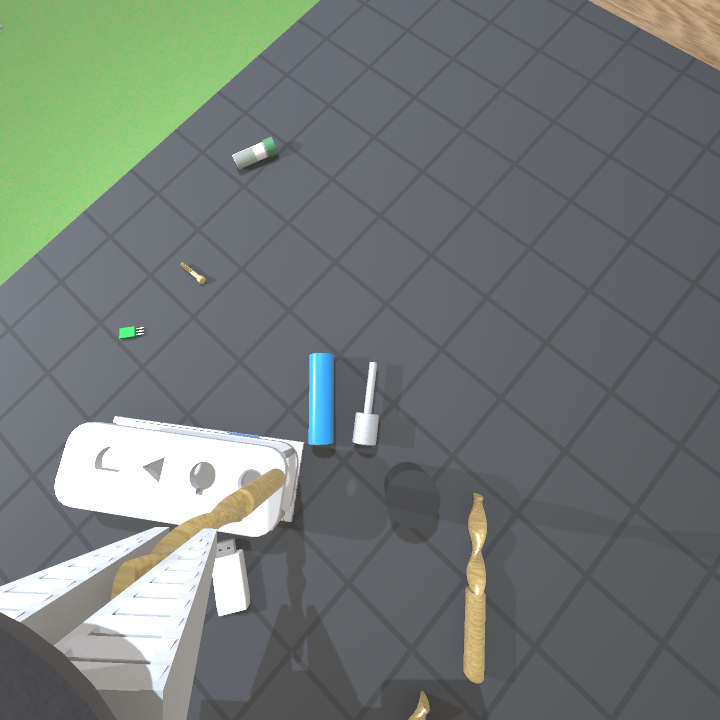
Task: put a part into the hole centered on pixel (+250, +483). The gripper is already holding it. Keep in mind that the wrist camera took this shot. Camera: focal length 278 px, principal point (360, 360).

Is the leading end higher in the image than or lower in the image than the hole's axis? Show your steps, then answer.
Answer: Leading end at (276, 478), hole at (250, 483)
Gap along the axis ≈ 2.2 mm
Pushed straight in, it lands at (277, 477)
Its miss has a component of 6.0 px up in the image
Scale that way ≈ 1.66 px/mm
Offset = 6.0 / 1.66 = 3.6 mm
So: Higher

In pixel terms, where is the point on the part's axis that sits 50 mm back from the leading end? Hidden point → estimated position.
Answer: (238, 505)

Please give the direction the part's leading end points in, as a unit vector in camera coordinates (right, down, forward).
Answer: [0.04, 0.17, 0.98]

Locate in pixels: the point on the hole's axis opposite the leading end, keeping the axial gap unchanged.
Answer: (249, 484)
